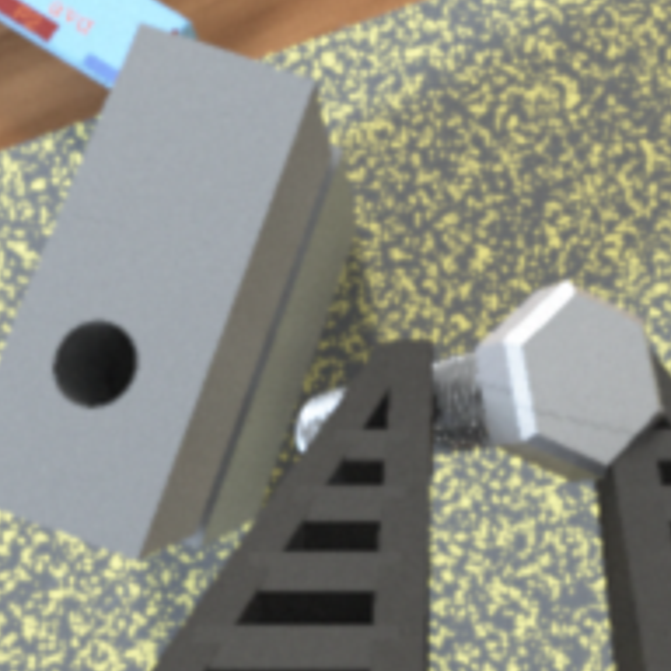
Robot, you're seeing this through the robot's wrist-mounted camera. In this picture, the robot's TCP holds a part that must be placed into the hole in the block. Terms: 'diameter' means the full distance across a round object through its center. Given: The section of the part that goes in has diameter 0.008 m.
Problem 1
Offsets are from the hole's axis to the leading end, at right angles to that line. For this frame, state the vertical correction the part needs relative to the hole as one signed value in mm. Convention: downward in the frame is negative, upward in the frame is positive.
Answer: +7.2 mm

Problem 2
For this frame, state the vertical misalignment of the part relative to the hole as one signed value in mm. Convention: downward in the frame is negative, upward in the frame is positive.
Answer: -7.2 mm

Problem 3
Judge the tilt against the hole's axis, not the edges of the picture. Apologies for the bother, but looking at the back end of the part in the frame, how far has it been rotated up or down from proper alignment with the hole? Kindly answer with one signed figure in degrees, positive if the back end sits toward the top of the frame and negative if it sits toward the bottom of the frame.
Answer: +3.8°

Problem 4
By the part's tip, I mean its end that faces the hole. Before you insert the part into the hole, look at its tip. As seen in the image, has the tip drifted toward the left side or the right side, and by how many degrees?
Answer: The left side, 23.5 degrees

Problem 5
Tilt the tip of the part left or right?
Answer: Right

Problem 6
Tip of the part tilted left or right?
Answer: Left

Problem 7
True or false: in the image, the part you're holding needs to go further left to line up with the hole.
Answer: True

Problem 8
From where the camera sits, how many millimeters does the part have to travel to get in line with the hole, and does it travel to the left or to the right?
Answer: 26.7 mm, to the left
